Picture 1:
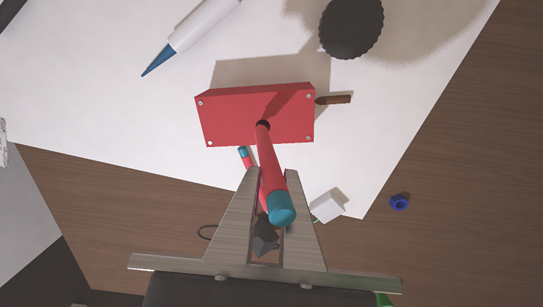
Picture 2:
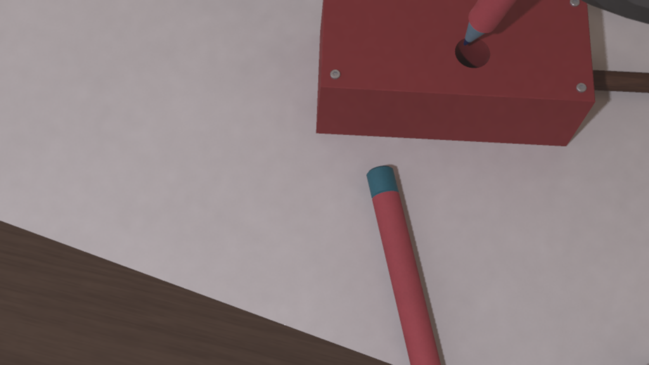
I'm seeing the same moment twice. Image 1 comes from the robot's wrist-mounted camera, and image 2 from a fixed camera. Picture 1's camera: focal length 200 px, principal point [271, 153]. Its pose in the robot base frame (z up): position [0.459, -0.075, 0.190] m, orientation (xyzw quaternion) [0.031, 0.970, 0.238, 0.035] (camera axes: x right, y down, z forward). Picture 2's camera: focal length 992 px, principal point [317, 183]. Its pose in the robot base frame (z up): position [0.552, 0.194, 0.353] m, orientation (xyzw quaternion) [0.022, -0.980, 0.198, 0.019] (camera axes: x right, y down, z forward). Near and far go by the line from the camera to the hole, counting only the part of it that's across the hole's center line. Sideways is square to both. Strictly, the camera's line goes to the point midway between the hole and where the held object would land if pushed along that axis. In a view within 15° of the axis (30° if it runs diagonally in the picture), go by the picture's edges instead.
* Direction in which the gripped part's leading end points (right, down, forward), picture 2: [-0.23, 0.37, 0.90]
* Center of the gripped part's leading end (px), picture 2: [464, 44]
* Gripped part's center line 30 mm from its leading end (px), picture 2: [494, 4]
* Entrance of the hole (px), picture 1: [262, 126]
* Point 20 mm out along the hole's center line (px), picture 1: [260, 134]
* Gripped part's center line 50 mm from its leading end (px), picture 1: [264, 146]
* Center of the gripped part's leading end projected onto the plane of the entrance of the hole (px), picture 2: [464, 45]
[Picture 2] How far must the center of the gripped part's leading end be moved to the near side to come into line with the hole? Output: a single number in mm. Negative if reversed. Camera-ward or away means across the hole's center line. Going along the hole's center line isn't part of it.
1.7
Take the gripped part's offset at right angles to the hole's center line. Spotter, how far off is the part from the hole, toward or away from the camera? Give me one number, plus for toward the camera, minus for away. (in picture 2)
-1.7 mm
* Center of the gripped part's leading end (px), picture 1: [259, 124]
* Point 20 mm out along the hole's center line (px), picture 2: [482, 25]
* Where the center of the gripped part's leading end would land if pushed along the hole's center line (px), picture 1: [259, 123]
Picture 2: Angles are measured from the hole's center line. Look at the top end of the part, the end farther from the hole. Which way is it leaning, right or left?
Right
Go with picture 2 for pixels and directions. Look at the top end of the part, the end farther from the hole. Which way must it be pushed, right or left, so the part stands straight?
Left
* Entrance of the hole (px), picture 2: [472, 52]
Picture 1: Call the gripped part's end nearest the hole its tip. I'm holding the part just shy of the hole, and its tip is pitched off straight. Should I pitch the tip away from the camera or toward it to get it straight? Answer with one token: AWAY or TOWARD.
TOWARD
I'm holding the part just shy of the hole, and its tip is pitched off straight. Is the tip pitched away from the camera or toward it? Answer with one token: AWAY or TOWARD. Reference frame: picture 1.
AWAY
